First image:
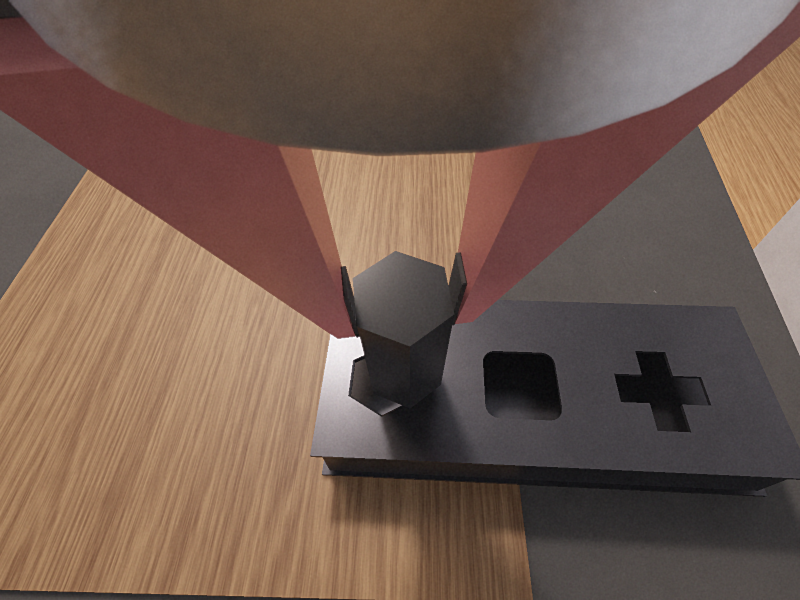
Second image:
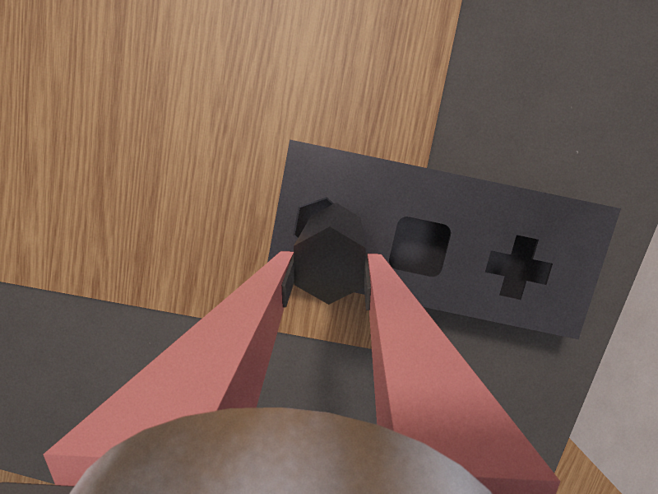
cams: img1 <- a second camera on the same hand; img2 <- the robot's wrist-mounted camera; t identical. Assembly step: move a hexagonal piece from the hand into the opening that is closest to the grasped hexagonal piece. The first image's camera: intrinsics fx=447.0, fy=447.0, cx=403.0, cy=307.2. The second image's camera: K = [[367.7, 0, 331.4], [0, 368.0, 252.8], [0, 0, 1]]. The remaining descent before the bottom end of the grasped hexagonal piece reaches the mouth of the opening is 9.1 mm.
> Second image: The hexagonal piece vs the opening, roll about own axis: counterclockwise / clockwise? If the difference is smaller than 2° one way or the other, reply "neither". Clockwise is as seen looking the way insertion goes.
Counterclockwise
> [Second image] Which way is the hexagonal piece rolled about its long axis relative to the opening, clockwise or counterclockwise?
Counterclockwise
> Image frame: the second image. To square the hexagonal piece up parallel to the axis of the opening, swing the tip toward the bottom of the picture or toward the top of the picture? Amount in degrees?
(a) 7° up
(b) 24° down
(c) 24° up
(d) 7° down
d
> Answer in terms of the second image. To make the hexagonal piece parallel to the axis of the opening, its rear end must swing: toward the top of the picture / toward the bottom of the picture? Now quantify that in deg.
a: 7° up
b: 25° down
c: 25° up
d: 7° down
a
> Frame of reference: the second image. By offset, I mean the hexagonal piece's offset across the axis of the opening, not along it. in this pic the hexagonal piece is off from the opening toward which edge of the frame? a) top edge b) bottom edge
b
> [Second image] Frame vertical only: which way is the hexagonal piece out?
Toward the bottom
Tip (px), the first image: (404, 370)
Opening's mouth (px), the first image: (384, 378)
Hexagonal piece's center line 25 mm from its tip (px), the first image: (404, 349)
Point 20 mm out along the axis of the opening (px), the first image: (382, 358)
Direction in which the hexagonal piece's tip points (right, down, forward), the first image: [0.01, 0.46, 0.89]
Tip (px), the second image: (335, 231)
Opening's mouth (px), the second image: (320, 226)
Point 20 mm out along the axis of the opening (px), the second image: (318, 229)
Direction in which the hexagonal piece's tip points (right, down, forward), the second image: [0.05, -0.27, 0.96]
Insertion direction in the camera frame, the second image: [0.03, -0.15, 0.99]
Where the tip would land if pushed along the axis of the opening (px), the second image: (335, 229)
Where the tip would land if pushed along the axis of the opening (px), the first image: (405, 379)
